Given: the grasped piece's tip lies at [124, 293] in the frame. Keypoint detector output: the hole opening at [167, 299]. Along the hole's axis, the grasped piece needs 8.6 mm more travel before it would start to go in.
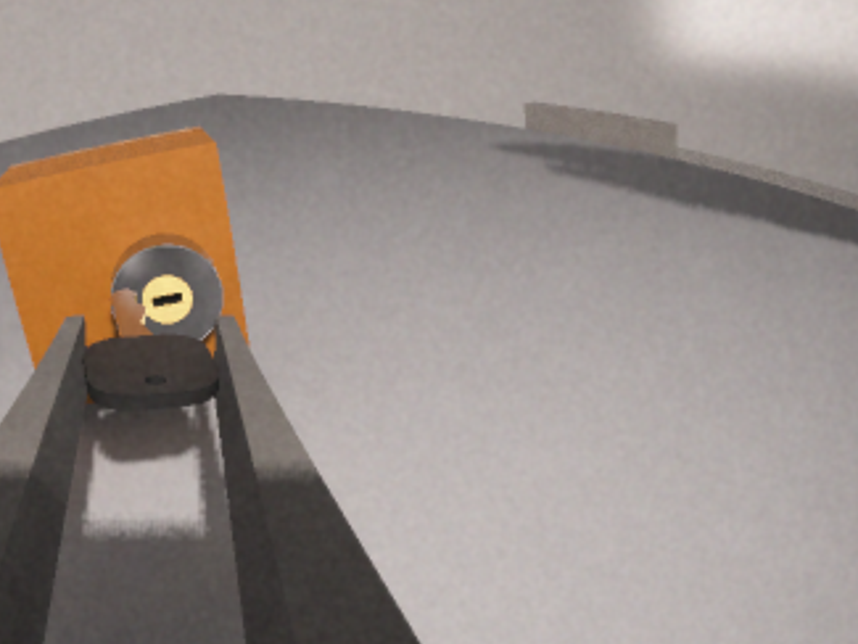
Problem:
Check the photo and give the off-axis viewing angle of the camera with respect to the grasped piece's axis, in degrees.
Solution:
22°
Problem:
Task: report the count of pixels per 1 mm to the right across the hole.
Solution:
3.7
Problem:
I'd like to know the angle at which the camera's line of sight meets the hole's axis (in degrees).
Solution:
20°
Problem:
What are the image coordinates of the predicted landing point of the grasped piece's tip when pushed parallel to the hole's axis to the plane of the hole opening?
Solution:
[124, 283]
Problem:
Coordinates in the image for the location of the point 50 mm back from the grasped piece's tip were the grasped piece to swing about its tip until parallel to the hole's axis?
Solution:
[123, 377]
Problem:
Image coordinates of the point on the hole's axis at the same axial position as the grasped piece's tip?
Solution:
[168, 310]
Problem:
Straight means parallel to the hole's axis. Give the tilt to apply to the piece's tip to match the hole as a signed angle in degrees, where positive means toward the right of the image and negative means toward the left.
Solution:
+7°
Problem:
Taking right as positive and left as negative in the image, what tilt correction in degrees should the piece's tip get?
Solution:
7°
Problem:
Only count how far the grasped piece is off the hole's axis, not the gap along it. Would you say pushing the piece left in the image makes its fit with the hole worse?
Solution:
Yes
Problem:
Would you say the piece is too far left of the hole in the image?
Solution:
Yes
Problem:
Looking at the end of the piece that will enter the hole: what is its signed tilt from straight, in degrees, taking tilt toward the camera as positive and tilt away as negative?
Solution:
3°
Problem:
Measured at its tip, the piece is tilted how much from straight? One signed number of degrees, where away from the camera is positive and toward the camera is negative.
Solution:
-3°
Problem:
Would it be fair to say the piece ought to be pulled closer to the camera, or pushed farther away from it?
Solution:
pushed
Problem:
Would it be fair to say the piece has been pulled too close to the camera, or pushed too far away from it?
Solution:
pulled
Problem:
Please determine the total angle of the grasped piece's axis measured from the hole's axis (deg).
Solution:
7°
